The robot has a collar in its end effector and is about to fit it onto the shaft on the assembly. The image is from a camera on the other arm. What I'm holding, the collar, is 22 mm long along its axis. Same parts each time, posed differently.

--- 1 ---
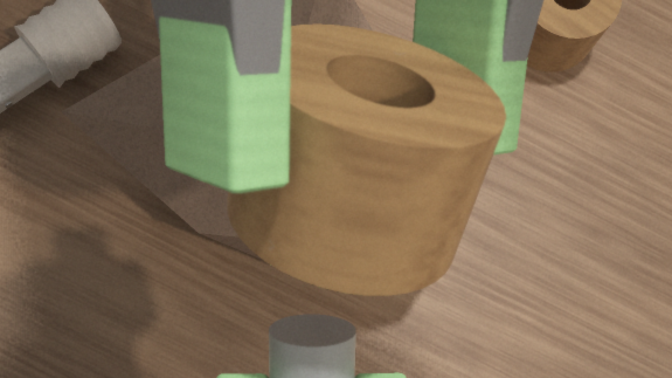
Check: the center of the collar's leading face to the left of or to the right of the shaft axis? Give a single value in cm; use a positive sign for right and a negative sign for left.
0.41
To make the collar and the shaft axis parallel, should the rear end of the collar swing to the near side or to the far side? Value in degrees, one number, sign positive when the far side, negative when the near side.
18
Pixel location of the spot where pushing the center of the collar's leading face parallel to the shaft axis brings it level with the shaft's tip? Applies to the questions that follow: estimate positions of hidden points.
x=339, y=335

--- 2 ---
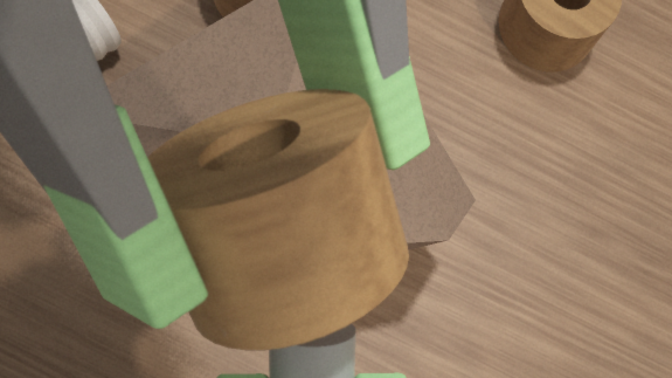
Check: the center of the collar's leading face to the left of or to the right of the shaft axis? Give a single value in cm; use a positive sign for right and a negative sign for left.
-0.20
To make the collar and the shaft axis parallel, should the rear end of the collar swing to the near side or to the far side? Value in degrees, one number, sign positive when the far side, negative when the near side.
13
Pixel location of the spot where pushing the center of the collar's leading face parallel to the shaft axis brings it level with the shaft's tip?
x=299, y=333

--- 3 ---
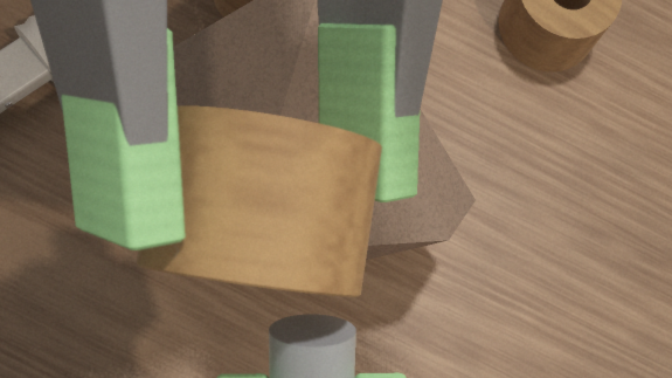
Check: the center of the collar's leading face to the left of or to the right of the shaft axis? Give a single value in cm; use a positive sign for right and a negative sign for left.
-0.93
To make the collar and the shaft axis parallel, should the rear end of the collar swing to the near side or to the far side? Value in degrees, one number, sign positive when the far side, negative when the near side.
-17
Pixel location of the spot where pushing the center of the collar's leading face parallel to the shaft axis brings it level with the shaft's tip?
x=251, y=329

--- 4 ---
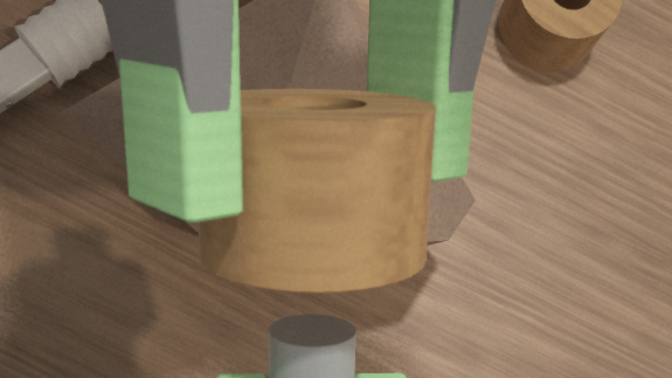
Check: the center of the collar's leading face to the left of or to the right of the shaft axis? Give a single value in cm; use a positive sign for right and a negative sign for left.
0.00
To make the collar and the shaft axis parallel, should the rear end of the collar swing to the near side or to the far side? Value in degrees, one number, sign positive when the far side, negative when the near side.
0
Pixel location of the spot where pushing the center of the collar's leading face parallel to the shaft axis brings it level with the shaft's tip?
x=312, y=329

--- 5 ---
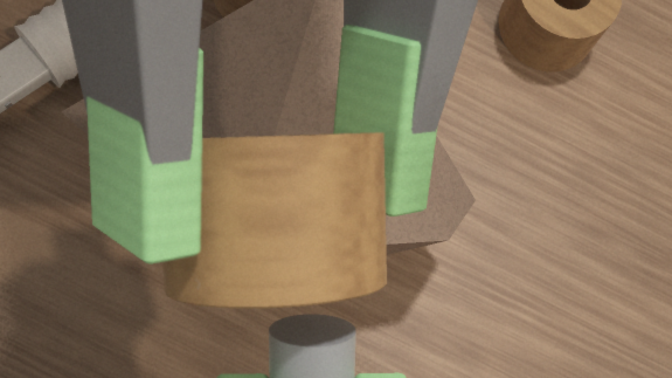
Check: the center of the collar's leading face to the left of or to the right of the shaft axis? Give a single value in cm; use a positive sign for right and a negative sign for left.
-0.54
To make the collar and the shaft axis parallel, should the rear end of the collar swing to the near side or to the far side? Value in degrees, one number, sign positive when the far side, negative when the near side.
-9
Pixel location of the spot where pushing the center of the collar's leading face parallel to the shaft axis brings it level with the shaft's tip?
x=277, y=326

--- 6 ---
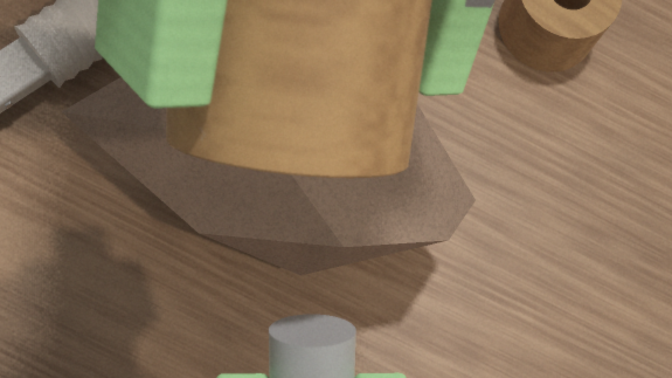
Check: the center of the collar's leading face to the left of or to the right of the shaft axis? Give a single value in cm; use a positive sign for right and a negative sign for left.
-0.36
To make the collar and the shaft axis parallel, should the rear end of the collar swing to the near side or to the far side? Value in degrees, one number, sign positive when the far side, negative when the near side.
-1
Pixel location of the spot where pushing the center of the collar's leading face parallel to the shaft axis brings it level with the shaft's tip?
x=288, y=335

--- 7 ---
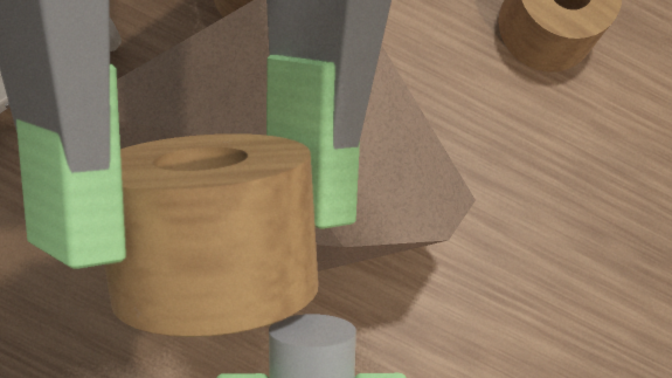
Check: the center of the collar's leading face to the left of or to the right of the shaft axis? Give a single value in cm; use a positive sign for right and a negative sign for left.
-1.49
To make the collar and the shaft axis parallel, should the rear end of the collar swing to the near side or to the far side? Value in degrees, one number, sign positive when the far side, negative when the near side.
3
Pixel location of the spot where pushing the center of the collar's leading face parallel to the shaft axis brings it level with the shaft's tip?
x=216, y=304

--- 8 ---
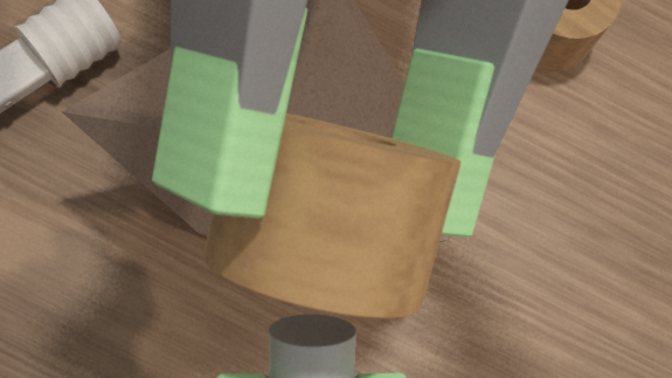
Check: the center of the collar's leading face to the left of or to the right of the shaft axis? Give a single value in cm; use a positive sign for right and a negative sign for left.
0.01
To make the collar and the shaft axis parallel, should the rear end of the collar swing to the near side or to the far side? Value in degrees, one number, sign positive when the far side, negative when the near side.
-5
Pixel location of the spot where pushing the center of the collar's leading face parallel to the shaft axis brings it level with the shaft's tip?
x=312, y=329
